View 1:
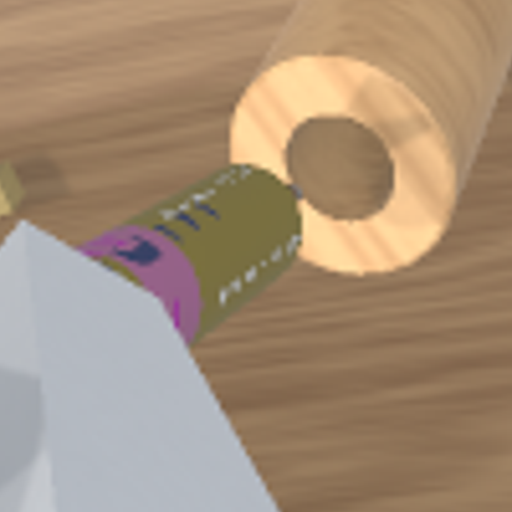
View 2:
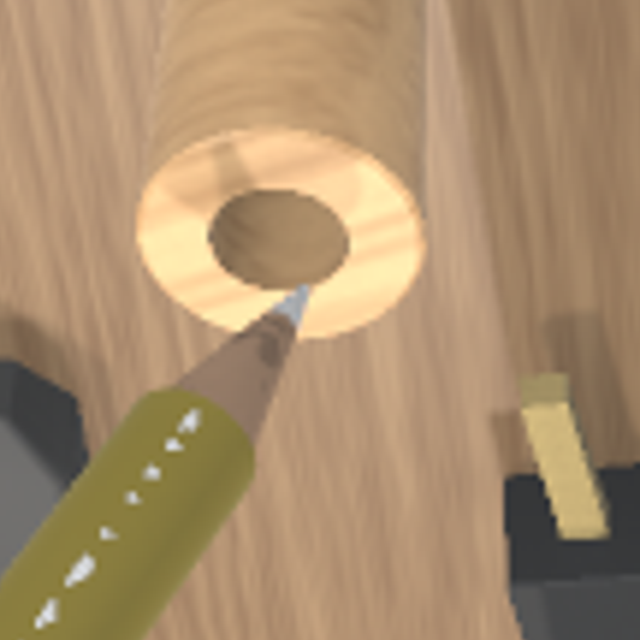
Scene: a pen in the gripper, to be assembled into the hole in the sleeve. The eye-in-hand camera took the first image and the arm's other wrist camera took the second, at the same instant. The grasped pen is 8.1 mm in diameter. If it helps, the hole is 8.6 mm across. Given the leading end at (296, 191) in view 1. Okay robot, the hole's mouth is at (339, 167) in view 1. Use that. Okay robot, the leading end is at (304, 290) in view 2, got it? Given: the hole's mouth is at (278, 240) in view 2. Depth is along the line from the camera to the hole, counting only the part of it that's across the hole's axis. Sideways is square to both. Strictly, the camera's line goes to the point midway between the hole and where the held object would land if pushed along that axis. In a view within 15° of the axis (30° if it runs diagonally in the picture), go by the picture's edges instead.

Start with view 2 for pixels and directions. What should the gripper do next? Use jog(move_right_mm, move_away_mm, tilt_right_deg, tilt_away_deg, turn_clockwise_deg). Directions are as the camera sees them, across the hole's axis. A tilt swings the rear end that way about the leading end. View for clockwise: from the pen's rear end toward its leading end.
jog(-1.8, -3.7, 20, 6, 0)
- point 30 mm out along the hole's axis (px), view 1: (232, 384)
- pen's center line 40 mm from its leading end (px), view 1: (168, 276)
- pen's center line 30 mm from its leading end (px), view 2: (100, 570)
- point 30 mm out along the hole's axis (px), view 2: (252, 601)
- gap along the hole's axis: 0 mm
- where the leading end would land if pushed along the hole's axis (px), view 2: (305, 287)
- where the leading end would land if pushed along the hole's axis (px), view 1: (297, 189)
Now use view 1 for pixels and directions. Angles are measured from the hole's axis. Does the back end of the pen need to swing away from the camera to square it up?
Yes
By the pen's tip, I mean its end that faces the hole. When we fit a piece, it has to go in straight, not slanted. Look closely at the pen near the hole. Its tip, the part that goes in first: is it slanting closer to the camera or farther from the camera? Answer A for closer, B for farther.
B
